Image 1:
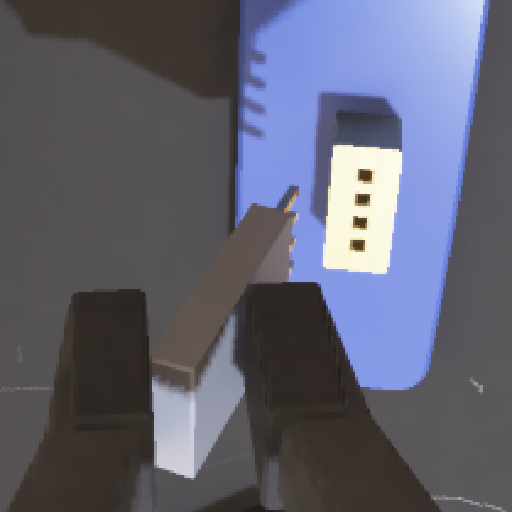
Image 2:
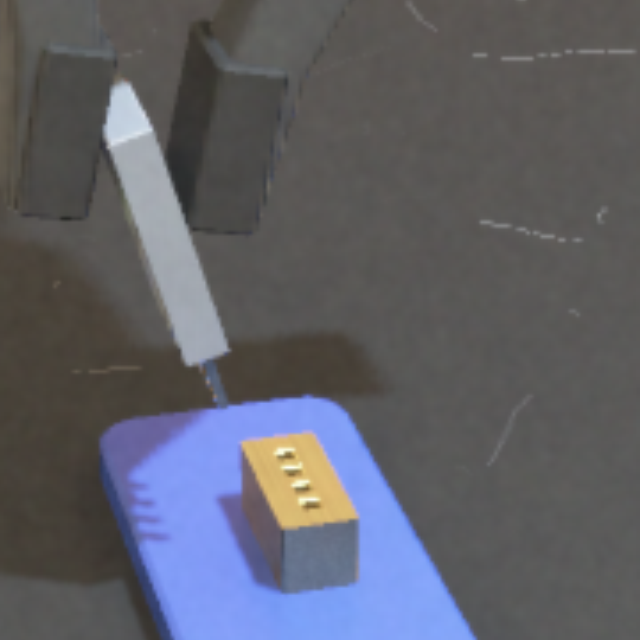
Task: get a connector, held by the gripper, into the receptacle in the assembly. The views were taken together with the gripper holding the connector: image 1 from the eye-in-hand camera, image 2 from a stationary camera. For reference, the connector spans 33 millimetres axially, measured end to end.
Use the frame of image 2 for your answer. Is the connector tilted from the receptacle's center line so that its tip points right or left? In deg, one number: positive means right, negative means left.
16
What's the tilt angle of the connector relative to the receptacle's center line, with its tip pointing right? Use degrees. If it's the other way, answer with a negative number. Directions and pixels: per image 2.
16
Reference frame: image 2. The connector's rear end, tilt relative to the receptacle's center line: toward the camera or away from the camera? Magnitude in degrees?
toward, 4°
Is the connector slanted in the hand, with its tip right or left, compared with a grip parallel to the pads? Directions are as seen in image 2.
right
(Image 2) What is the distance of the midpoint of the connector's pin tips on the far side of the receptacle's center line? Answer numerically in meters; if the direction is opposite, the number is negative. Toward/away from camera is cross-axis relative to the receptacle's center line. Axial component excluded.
0.002
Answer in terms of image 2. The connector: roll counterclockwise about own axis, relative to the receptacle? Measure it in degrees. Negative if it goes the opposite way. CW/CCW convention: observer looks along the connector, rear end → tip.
0
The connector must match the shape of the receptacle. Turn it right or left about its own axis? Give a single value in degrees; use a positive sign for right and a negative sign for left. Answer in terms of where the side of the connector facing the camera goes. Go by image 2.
0
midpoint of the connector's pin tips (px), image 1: (292, 227)
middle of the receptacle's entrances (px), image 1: (361, 211)
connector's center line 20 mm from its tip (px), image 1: (224, 336)
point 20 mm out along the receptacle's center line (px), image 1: (356, 319)
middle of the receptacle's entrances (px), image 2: (298, 478)
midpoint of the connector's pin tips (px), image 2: (212, 382)
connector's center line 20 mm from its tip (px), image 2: (154, 219)
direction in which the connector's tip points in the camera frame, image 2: [0.25, 0.84, 0.49]
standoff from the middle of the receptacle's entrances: 0.010 m
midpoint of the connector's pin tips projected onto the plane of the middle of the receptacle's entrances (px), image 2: (213, 468)
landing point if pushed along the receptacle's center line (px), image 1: (298, 176)
